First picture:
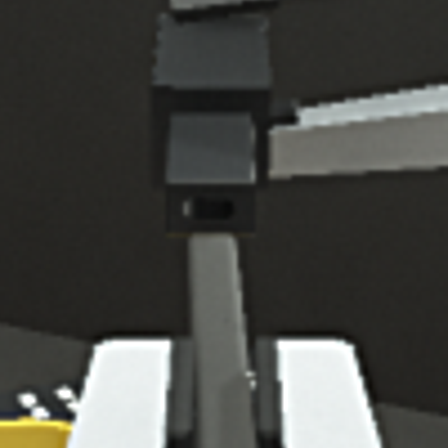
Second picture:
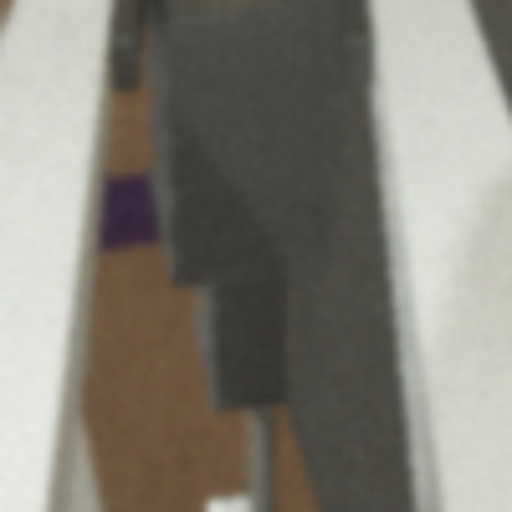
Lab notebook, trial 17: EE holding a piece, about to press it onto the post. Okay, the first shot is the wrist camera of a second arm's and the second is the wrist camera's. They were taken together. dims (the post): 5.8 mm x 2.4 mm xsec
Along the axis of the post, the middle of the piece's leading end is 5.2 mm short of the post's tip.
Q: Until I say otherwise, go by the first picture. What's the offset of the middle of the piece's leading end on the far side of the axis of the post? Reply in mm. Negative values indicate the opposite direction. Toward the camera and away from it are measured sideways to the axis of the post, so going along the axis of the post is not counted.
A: -2.1
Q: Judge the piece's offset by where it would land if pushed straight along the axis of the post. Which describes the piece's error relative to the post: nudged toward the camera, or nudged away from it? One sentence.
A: It's nudged toward the camera.
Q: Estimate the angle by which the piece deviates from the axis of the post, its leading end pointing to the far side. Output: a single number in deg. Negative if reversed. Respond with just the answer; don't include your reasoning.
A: 0
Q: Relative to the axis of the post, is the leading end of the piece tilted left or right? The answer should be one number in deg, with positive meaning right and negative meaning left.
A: -2
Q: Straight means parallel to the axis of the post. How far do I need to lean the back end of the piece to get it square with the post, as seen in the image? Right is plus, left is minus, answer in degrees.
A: -2°
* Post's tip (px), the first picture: (211, 244)
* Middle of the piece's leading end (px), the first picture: (210, 208)
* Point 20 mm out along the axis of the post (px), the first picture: (206, 170)
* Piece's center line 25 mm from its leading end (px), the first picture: (210, 125)
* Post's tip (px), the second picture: (261, 403)
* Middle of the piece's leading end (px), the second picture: (241, 368)
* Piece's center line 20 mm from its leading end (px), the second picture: (240, 219)
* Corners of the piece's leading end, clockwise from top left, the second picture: (196, 332), (268, 322), (288, 406), (212, 417)
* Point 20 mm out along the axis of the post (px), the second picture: (260, 252)
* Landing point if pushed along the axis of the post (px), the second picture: (242, 406)
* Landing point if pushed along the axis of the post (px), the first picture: (211, 228)
